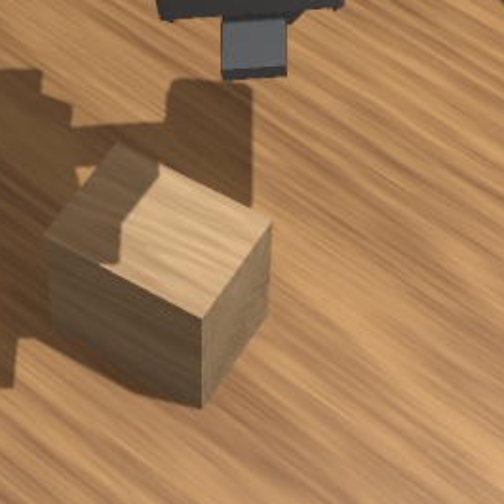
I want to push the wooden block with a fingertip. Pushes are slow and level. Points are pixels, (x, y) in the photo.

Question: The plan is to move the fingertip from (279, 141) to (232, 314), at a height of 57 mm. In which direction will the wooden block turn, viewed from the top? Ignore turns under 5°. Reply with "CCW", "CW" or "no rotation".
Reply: CW
